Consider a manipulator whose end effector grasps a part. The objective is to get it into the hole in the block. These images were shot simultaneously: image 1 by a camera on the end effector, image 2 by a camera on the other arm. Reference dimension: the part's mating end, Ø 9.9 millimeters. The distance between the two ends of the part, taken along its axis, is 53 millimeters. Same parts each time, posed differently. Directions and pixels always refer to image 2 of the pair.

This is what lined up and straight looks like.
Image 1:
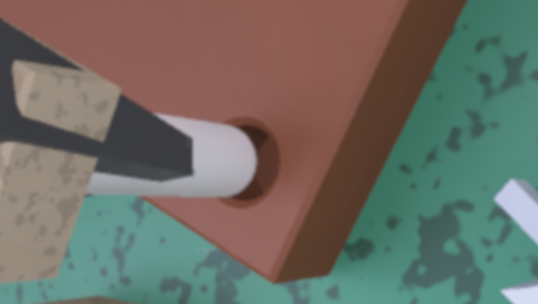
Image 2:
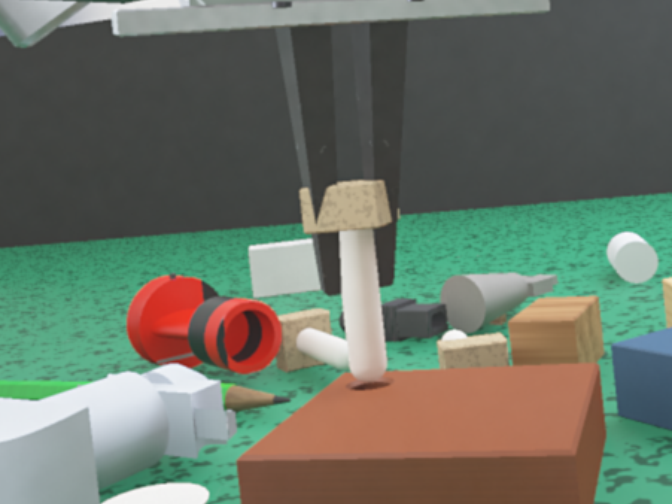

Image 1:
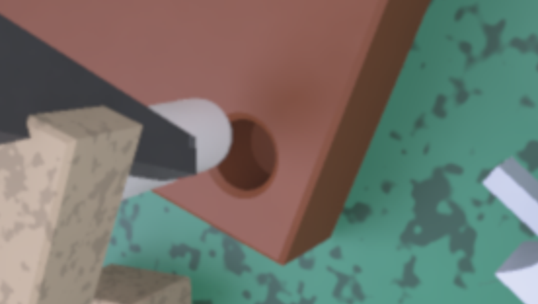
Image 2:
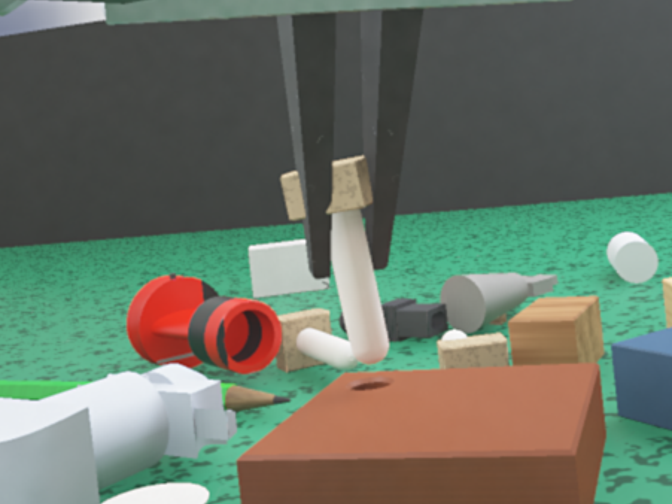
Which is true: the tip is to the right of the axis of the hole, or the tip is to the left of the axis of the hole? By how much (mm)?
right, 1 mm
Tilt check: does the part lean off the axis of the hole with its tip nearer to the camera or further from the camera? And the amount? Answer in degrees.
further, 2°
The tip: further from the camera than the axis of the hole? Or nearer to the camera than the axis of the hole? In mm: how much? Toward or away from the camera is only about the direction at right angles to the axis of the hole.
nearer, 4 mm
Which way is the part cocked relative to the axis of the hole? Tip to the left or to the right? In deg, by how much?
right, 6°
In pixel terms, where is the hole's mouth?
(370, 383)
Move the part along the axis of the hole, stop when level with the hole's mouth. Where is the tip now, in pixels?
(376, 387)

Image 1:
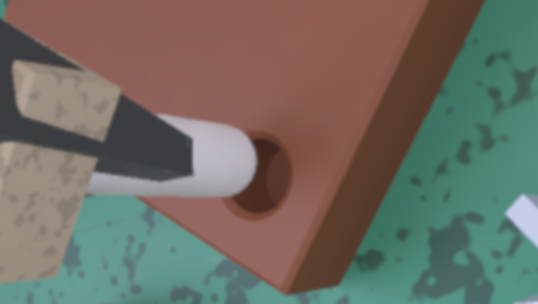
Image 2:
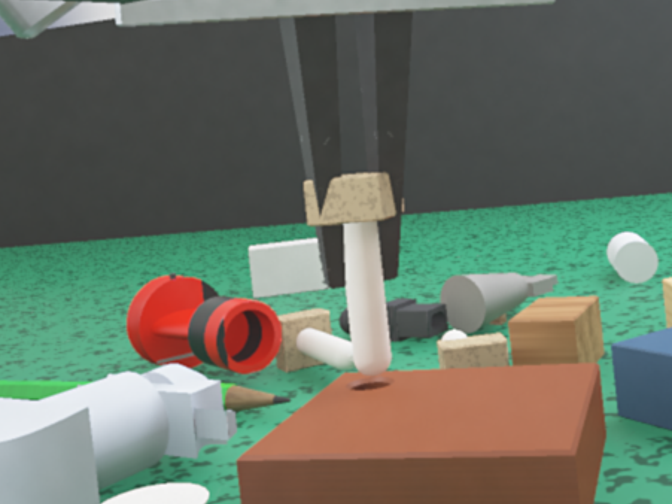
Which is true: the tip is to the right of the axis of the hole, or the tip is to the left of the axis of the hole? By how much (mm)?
right, 1 mm
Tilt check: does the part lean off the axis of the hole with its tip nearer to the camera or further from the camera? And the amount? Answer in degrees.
0°
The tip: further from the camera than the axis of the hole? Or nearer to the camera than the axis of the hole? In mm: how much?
nearer, 2 mm
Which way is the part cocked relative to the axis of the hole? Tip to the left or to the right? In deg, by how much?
0°
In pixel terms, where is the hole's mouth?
(370, 383)
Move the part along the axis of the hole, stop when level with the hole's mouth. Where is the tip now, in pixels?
(375, 384)

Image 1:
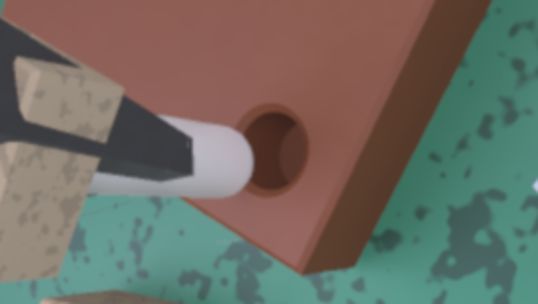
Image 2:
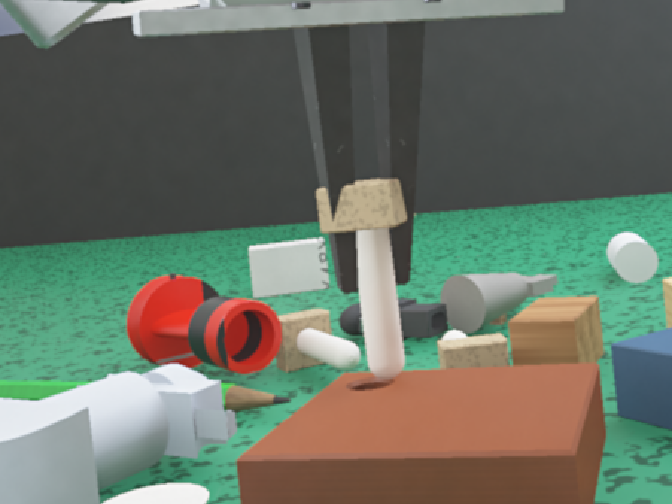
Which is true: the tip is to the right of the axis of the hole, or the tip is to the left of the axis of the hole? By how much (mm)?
right, 5 mm
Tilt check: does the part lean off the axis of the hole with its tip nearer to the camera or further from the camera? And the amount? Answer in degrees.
0°
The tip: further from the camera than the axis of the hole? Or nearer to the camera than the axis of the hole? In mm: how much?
further, 2 mm
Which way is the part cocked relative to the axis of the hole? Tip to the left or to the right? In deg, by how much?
right, 1°
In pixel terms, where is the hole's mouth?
(370, 383)
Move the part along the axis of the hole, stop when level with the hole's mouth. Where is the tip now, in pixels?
(388, 378)
